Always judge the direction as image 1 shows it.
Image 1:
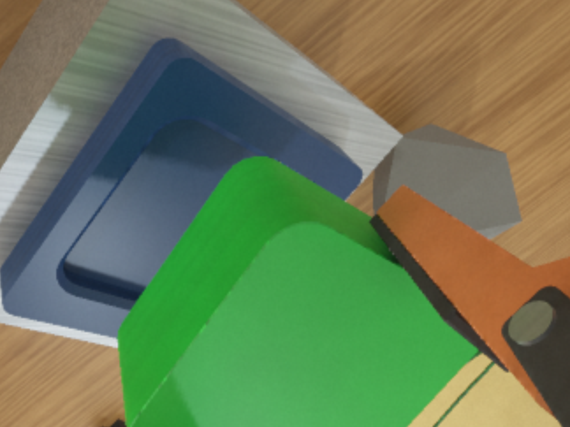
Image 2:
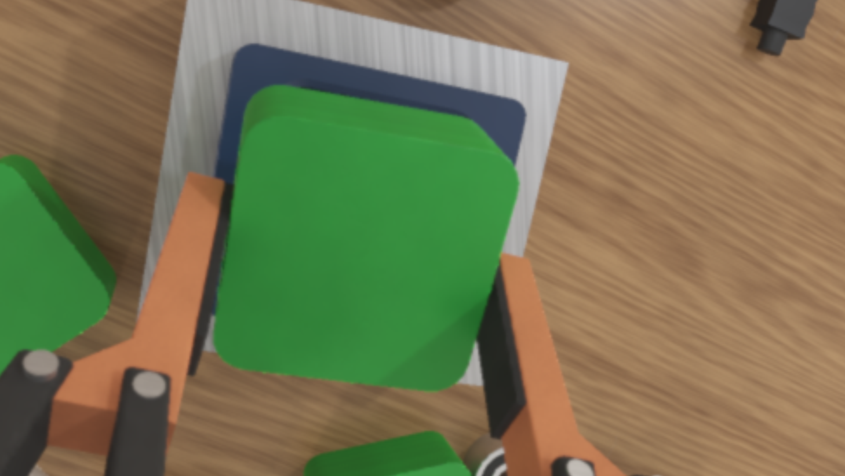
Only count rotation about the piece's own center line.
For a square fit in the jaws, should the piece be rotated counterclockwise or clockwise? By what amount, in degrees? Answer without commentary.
Clockwise, 6°
